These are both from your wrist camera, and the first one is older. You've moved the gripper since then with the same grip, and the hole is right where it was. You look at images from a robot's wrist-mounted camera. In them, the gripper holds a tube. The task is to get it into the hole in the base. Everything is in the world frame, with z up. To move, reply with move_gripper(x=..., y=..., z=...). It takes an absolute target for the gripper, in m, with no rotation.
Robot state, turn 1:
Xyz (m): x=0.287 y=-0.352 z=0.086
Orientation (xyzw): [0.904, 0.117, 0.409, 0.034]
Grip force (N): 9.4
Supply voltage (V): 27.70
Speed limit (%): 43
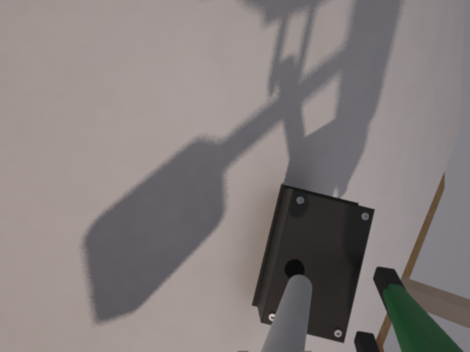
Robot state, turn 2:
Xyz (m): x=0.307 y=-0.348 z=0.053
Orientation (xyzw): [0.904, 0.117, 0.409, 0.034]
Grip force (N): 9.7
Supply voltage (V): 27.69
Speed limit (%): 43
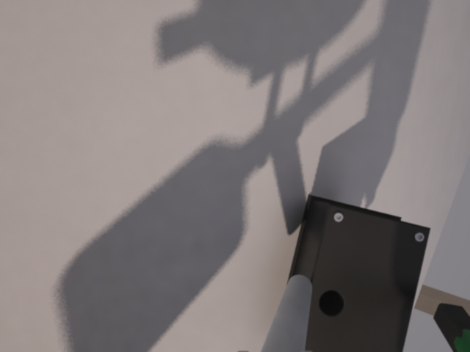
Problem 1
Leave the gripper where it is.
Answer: move_gripper(x=0.307, y=-0.348, z=0.053)
